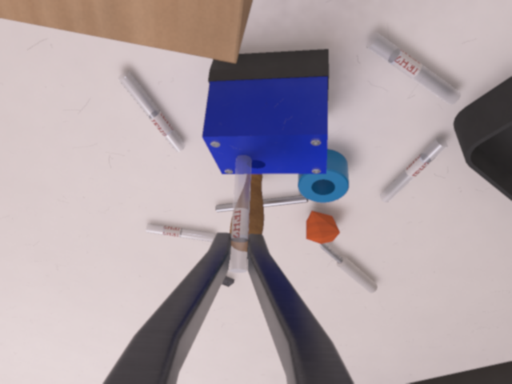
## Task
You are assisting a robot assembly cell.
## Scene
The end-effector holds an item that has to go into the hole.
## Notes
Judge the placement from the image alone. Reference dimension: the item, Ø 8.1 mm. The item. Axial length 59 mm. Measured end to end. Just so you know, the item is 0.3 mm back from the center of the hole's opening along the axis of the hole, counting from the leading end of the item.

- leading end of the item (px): (243, 158)
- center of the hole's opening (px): (256, 164)
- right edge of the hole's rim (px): (265, 165)
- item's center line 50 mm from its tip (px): (239, 251)
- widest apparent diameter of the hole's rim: 19 px
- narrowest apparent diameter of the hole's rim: 8 px

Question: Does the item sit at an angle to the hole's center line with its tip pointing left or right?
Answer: left

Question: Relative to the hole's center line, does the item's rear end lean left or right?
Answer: right

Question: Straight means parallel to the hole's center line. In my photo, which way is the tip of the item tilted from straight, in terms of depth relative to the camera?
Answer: Away from the camera

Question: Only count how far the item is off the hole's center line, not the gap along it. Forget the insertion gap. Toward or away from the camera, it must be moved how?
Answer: Away from the camera

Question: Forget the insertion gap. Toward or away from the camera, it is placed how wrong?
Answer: Too much toward the camera
